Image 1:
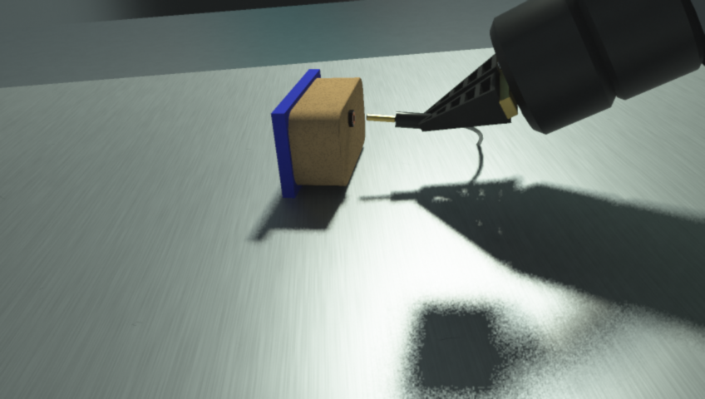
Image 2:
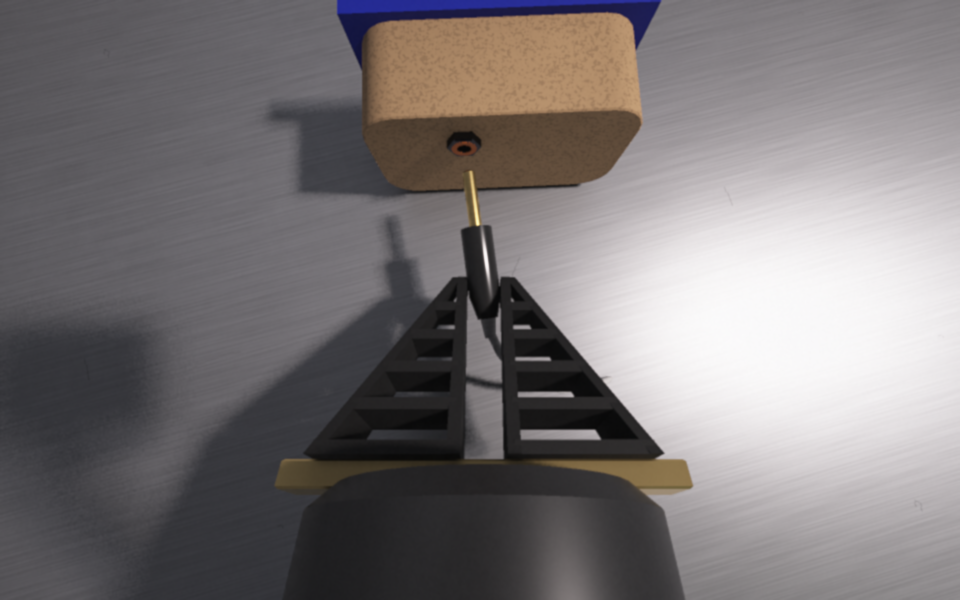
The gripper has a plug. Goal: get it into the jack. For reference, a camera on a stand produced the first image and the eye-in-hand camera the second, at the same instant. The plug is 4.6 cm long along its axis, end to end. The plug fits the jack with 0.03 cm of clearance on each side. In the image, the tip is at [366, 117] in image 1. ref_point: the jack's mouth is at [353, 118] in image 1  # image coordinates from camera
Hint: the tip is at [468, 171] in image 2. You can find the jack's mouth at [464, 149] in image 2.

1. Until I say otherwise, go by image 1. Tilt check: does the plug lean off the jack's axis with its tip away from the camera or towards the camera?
towards
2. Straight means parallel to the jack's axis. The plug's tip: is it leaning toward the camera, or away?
toward
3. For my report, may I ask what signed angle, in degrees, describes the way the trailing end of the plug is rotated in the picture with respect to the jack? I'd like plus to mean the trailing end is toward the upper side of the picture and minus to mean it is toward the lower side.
-4°
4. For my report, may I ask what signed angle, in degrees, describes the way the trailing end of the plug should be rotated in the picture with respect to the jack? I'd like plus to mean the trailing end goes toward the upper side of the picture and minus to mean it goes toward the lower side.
+4°
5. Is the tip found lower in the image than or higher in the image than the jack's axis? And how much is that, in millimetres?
0.6 mm higher
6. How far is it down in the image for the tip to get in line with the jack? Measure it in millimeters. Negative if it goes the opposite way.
0.6
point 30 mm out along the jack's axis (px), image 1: [402, 118]
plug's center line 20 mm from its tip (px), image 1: [398, 119]
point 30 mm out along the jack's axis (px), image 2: [467, 241]
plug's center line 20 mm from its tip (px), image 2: [476, 235]
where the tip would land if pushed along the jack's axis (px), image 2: [467, 148]
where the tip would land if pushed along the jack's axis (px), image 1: [354, 117]
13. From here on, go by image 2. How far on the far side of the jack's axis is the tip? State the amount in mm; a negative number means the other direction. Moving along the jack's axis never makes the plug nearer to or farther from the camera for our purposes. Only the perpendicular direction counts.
-0.3
